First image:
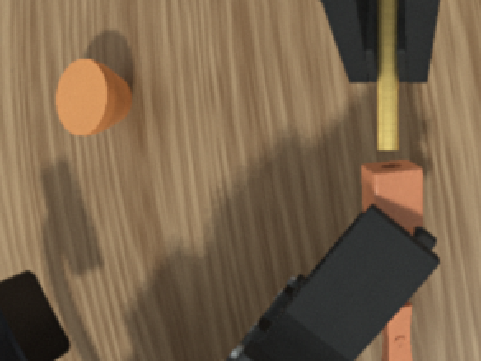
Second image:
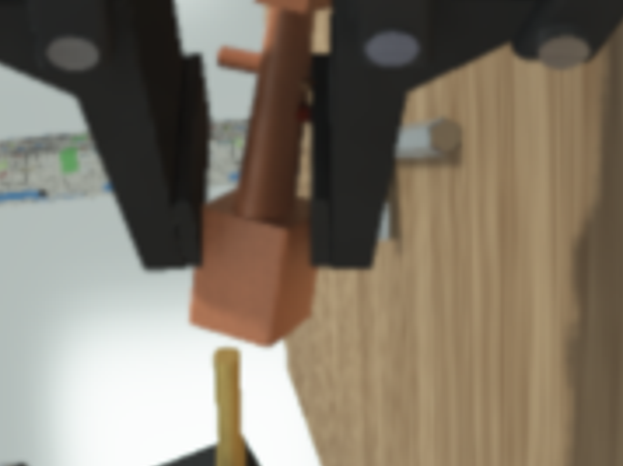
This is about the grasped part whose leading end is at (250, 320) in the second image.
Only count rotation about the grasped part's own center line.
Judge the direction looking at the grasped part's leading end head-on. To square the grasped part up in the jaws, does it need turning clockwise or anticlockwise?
Clockwise
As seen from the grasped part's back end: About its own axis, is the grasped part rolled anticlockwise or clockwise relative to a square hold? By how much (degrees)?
22° clockwise
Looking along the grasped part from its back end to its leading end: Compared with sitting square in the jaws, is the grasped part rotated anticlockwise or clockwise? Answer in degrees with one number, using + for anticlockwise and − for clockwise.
-22
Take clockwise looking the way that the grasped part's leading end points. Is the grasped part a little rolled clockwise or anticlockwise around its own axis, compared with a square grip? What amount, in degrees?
22° clockwise
